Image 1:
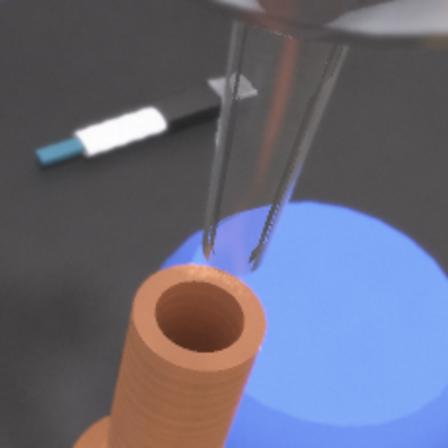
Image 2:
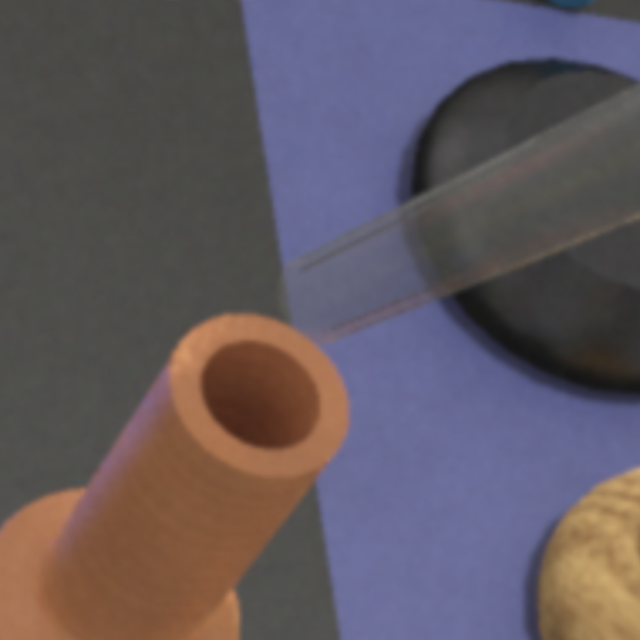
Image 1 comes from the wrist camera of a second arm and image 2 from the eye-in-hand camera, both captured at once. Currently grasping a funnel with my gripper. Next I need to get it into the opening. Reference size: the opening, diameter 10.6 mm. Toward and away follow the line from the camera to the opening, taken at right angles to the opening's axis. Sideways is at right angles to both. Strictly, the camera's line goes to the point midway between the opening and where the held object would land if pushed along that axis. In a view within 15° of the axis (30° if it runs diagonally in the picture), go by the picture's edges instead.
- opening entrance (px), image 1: (199, 316)
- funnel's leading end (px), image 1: (234, 245)
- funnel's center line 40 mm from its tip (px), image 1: (289, 37)
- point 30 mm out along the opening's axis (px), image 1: (255, 121)
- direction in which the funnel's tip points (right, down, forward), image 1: [0.04, 0.25, 0.97]
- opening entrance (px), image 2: (261, 394)
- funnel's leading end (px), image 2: (314, 300)
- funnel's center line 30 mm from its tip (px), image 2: (559, 188)
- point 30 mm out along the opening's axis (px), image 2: (403, 191)
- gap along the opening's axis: 12 mm
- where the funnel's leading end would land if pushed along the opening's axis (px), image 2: (261, 375)
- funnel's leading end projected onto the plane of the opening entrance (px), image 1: (214, 312)
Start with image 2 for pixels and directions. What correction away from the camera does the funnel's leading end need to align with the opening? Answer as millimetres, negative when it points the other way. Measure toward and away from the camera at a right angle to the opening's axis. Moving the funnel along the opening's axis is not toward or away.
-2
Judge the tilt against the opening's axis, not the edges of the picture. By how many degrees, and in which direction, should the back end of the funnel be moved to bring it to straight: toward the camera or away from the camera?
4°, away from the camera
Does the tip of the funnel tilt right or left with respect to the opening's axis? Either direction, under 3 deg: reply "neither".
left
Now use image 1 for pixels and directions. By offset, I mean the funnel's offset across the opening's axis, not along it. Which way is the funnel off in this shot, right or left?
It's off to the right.
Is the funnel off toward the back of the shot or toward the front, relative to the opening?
Toward the back
